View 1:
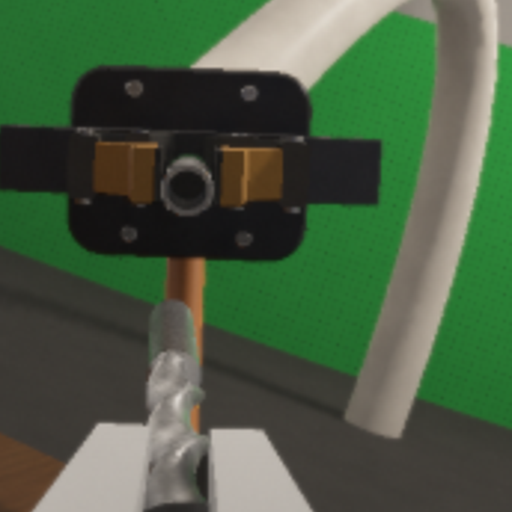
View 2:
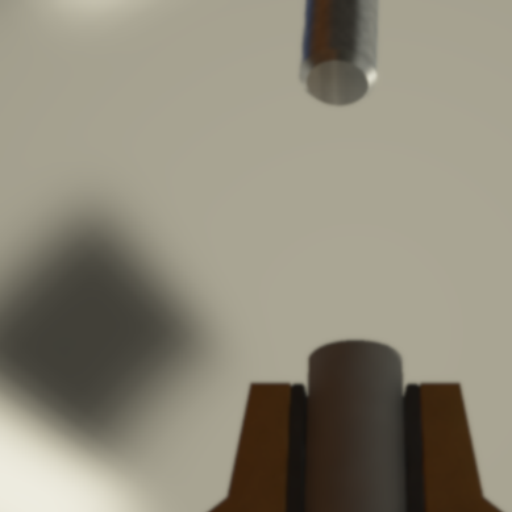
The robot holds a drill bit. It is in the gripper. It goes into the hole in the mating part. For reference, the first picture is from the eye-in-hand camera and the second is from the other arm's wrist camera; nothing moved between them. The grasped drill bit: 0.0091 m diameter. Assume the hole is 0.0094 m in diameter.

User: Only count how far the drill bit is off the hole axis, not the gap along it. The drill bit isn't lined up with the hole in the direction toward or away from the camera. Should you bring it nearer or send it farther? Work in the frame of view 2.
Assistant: Farther
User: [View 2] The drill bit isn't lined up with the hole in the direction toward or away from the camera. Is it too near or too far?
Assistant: Too near
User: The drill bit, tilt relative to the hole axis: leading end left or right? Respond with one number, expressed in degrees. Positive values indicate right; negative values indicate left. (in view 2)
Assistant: -1.9
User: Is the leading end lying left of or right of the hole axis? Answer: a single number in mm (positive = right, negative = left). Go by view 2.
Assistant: -2.4
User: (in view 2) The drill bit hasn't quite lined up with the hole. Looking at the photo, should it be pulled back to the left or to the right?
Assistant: It should be pulled back to the right.
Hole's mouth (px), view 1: [187, 190]
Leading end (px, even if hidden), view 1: [171, 319]
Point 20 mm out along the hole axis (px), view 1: [186, 198]
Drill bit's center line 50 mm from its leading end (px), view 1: [174, 384]
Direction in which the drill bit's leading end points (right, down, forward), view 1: [0.00, -0.06, 1.00]
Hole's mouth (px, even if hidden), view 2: [355, 357]
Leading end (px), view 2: [337, 84]
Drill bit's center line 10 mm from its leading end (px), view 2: [341, 21]
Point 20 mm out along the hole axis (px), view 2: [355, 230]
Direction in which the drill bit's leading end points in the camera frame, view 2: [-0.03, 0.90, -0.43]
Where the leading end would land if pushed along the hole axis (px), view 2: [335, 260]
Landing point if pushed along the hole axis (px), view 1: [173, 297]
